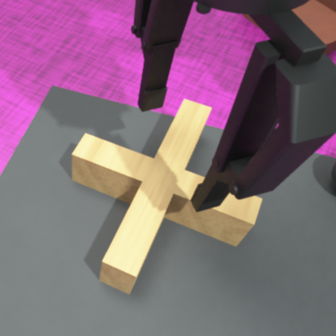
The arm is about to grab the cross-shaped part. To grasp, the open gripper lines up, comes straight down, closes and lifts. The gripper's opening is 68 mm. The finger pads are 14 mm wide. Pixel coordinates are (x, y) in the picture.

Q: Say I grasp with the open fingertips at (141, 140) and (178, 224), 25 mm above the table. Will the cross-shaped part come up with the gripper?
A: Yes.
